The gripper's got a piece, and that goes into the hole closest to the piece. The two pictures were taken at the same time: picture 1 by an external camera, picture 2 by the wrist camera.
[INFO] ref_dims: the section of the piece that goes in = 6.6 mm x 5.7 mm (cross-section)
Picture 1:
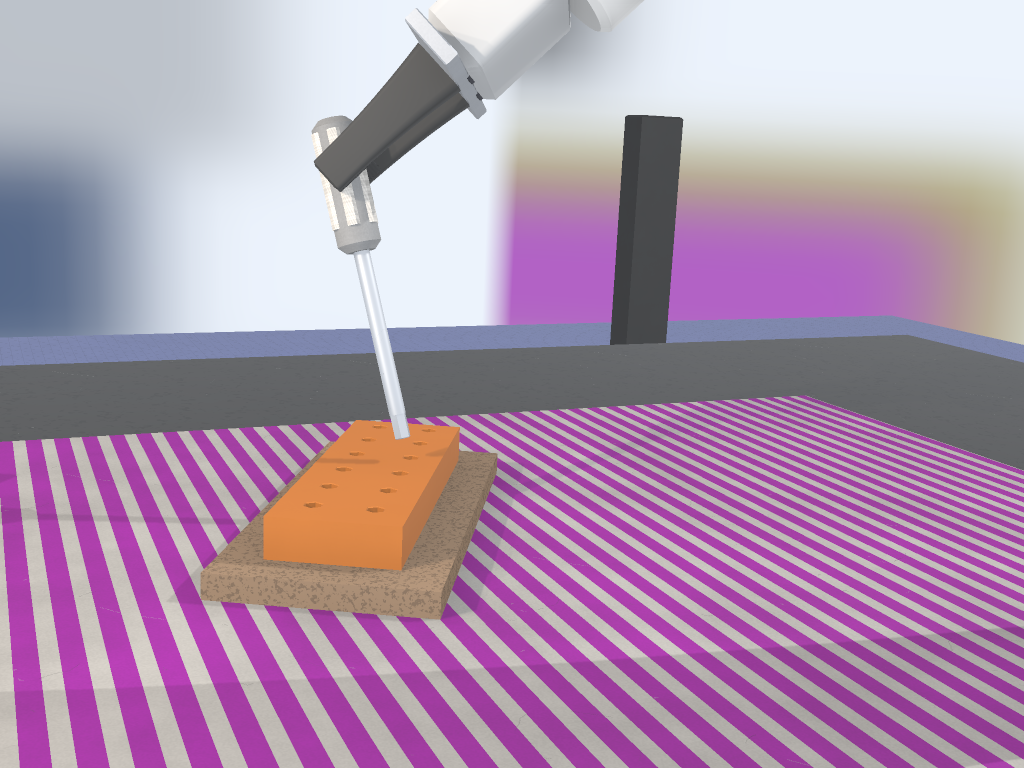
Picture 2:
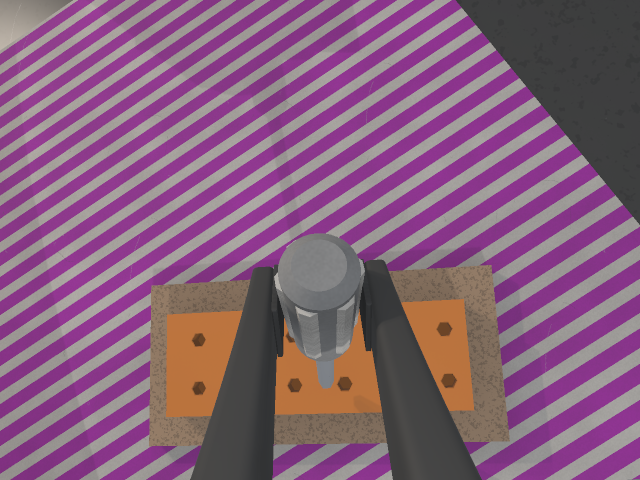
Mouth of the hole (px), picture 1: [410, 457]
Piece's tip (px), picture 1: [403, 438]
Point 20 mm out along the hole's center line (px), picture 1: [412, 410]
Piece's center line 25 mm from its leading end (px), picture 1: [389, 378]
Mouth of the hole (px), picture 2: [344, 383]
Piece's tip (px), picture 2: [326, 381]
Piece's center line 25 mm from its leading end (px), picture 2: [325, 370]
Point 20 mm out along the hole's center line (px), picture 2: [339, 389]
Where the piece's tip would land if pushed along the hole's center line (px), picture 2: [329, 379]
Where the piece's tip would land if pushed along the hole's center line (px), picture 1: [402, 461]
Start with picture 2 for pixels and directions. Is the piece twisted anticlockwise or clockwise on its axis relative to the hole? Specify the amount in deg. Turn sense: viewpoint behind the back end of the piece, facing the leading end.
Anticlockwise, 2°
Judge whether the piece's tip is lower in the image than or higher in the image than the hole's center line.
Higher
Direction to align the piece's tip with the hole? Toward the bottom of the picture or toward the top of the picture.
Down
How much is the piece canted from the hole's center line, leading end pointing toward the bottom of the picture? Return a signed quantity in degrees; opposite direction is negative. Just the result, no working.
16
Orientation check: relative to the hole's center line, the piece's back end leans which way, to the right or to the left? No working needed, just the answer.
Right
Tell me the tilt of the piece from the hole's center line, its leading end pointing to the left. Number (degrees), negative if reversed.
7
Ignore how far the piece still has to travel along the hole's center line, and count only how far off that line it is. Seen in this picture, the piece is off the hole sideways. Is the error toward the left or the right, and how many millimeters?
Toward the left, 7.1 mm
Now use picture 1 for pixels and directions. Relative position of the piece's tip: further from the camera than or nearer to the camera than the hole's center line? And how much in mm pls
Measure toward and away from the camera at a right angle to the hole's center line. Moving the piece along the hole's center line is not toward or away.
Nearer, 6.5 mm
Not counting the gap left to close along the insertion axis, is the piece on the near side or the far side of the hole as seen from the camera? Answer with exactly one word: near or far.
near
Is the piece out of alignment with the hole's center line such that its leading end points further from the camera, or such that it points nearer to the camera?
Nearer
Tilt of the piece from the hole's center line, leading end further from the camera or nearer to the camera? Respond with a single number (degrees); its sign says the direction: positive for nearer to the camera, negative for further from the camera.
11
